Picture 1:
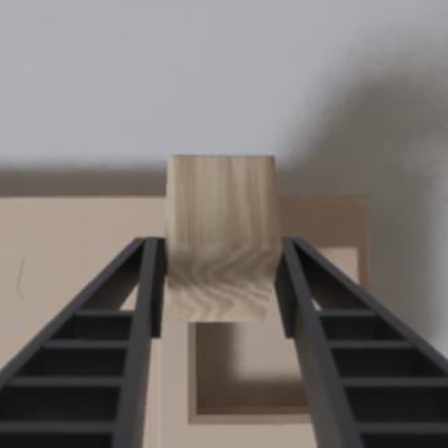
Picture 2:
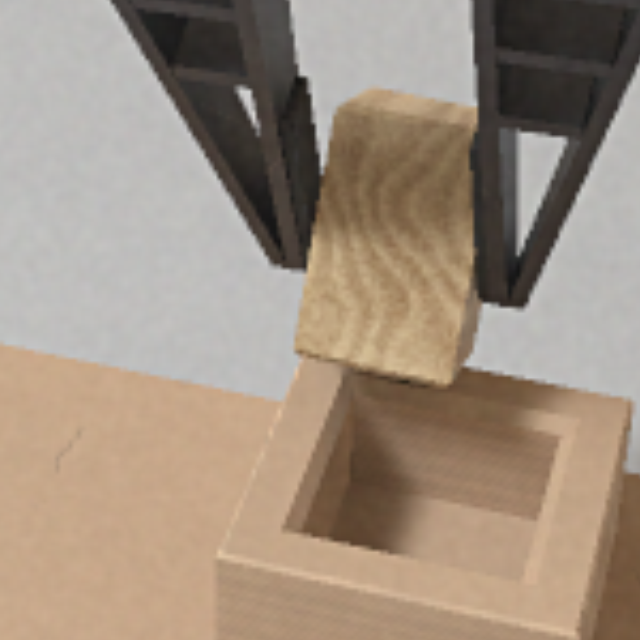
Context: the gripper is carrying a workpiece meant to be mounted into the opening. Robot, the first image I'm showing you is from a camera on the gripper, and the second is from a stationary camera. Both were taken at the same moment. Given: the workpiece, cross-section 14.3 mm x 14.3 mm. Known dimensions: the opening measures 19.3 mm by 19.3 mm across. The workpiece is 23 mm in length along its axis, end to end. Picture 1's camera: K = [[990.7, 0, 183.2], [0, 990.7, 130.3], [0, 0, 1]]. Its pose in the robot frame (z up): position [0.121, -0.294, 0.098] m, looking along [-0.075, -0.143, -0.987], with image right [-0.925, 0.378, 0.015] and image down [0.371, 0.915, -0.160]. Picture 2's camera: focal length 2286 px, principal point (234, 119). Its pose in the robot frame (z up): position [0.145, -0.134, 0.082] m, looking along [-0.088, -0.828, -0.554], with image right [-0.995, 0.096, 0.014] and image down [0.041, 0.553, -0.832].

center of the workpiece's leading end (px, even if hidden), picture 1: (212, 279)
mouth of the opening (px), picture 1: (260, 349)
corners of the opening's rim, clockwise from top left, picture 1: (195, 285), (322, 284), (325, 415), (196, 416)
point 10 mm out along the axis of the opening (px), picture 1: (266, 353)
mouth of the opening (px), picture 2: (434, 472)
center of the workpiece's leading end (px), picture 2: (384, 356)
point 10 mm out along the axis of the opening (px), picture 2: (442, 385)
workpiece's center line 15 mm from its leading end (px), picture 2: (413, 197)
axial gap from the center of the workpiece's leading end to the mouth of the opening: 3.2 mm
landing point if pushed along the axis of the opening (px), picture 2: (382, 382)
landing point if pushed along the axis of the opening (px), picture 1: (211, 279)
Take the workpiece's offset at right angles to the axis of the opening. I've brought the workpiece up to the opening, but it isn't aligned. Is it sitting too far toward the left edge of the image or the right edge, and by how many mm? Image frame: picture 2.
The left edge, 5.3 mm
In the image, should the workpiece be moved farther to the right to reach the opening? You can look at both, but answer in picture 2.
Yes
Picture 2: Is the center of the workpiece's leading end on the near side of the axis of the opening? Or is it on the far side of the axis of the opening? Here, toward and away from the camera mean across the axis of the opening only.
far side
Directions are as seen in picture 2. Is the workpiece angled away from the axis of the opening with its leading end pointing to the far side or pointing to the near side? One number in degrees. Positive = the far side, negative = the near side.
-25.1
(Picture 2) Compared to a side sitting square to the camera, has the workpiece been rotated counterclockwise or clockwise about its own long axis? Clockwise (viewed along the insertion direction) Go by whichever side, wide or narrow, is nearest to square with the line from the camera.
clockwise
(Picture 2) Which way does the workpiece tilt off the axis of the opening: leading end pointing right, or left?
left
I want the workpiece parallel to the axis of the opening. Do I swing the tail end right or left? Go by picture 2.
left
